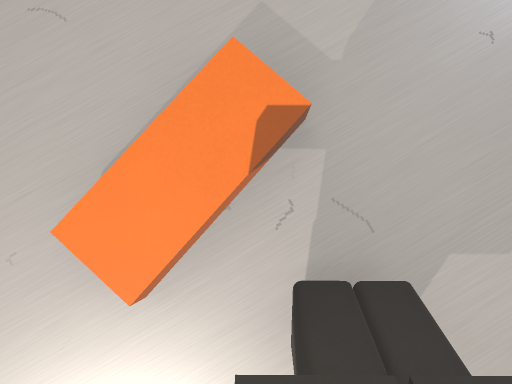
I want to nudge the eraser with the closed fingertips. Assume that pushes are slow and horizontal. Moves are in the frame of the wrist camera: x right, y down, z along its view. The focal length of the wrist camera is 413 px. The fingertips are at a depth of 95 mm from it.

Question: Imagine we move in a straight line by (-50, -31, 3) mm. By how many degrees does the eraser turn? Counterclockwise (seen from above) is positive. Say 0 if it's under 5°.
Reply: -49

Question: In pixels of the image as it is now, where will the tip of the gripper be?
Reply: (136, 178)
